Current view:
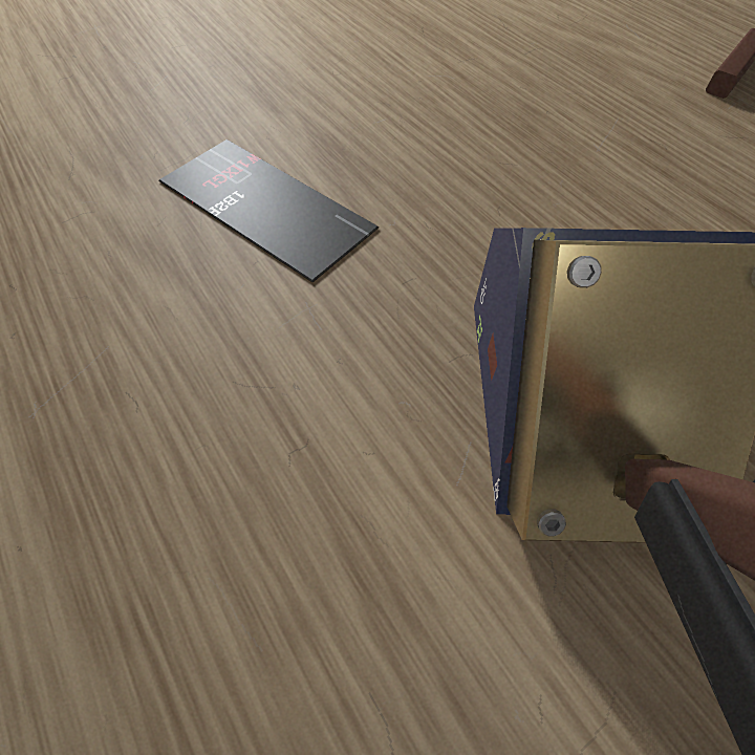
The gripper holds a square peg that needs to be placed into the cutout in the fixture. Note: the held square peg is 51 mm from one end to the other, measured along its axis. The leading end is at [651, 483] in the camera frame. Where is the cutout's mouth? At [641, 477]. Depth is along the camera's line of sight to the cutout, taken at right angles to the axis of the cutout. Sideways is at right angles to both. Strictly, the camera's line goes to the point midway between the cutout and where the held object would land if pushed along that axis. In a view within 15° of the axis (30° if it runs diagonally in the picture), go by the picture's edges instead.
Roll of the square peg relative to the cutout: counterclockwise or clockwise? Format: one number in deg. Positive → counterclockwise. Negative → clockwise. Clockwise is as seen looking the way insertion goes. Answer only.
2.0
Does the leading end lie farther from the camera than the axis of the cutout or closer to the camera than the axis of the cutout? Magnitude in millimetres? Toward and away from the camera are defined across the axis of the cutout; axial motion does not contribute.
closer, 0.5 mm
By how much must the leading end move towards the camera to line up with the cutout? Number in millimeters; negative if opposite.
-0.5
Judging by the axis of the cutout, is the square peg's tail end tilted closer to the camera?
yes
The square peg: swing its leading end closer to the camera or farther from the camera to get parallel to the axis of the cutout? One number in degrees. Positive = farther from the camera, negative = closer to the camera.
-19.1
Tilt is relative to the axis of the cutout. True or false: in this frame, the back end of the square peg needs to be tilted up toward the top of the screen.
False
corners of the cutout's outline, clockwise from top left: [621, 455], [670, 456], [661, 499], [613, 498]
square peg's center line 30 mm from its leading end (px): [729, 516]
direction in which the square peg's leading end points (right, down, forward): [0.15, 0.05, 0.99]
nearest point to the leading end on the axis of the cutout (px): [651, 486]
